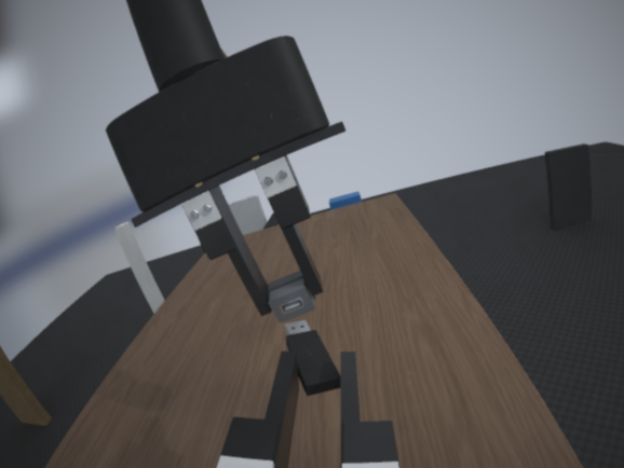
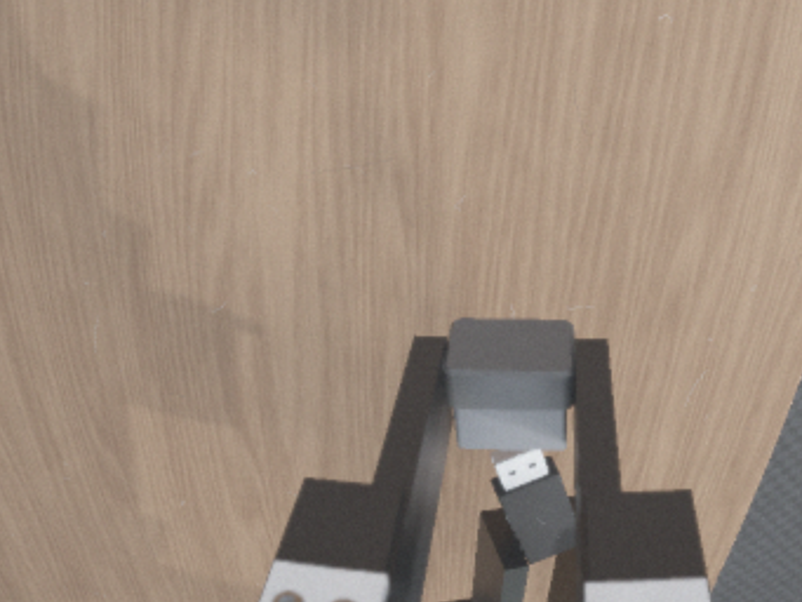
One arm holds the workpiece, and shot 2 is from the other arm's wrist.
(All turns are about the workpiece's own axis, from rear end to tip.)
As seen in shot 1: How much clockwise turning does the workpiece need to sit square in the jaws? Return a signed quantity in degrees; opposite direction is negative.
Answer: -1
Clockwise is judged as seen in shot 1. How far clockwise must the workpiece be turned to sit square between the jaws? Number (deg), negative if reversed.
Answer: -1
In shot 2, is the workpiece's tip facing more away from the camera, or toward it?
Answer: toward
